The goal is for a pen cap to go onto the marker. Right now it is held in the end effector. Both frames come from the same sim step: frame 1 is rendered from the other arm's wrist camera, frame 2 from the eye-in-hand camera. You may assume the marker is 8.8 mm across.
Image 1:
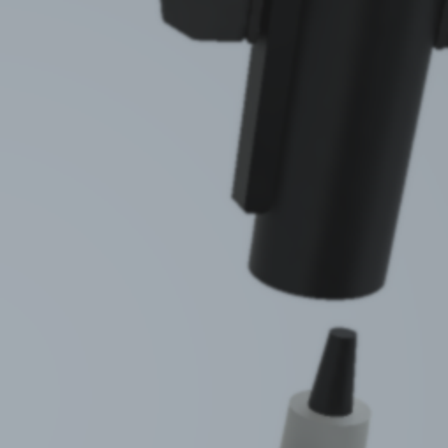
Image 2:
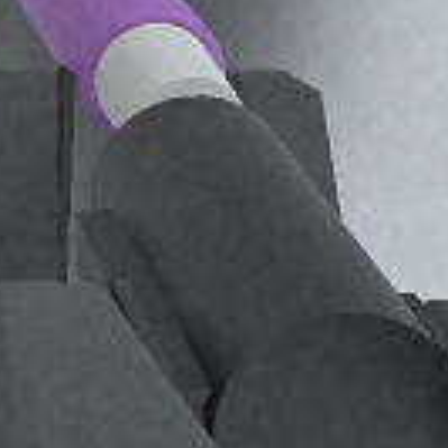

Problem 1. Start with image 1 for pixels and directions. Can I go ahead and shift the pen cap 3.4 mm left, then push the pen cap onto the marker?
Not yet. That move goes the wrong way. Shift the pen cap 3.4 mm right. Then slide it straight on.
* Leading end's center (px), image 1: (315, 275)
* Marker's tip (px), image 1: (343, 332)
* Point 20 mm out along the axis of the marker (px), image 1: (380, 127)
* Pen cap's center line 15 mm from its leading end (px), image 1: (342, 119)
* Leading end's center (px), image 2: (188, 186)
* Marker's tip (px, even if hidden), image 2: (219, 169)
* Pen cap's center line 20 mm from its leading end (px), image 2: (269, 315)
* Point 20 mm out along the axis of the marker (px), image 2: (302, 283)
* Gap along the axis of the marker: 5.6 mm
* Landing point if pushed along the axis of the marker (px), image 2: (169, 158)
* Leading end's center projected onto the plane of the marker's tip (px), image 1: (306, 328)
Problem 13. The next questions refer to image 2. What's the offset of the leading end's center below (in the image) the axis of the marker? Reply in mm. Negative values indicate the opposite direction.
-0.8
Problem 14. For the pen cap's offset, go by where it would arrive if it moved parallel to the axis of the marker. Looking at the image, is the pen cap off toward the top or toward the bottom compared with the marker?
It's off toward the top of the image.
